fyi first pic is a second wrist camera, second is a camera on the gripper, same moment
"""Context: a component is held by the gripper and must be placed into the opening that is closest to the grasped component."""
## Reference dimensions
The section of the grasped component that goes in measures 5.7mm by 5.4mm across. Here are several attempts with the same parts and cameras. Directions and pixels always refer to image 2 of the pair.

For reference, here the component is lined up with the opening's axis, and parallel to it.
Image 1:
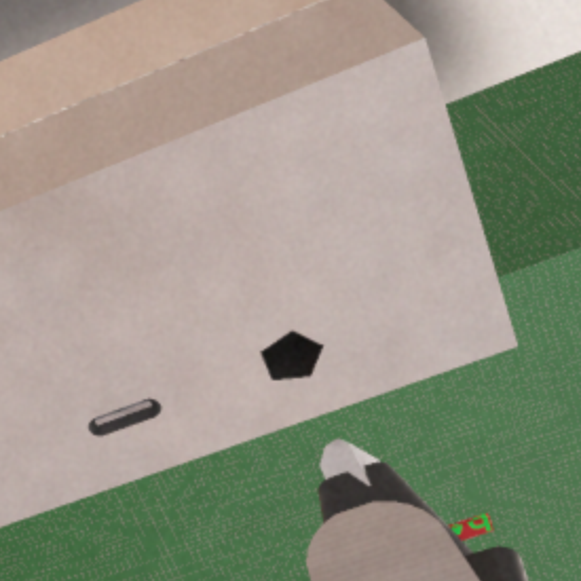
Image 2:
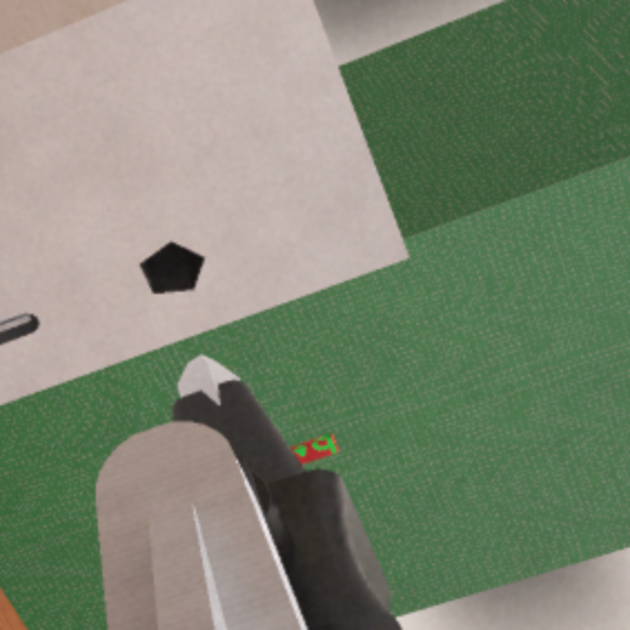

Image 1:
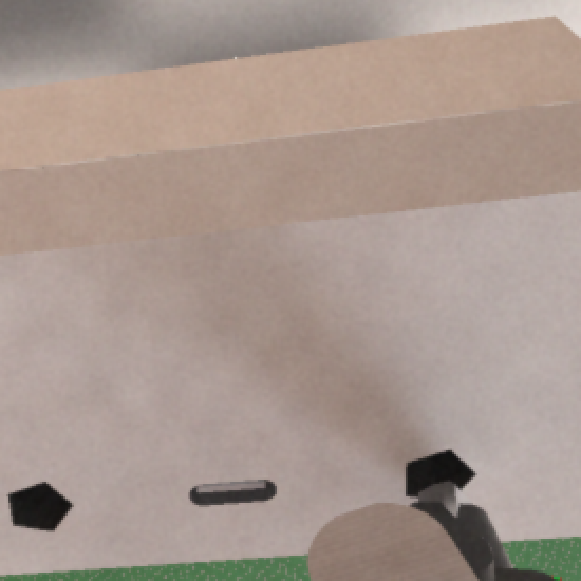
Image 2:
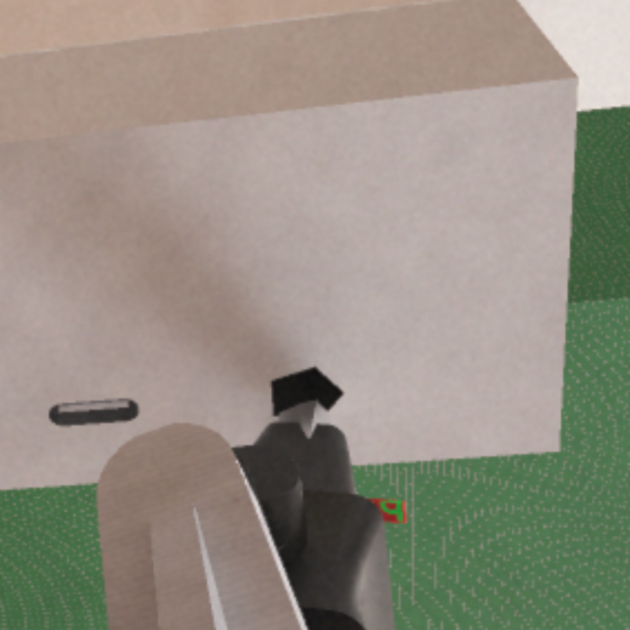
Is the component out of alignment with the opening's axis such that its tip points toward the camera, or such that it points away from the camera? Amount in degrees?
13° away
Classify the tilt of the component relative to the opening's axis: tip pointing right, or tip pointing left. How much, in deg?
14° right
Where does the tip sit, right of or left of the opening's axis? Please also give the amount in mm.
0 mm
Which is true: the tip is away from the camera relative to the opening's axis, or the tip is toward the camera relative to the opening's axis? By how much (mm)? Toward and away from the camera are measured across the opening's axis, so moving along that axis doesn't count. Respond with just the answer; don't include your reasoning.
1 mm away
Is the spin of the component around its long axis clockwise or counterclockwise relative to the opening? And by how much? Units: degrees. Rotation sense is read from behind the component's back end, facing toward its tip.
3° counterclockwise
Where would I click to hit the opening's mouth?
(304, 396)
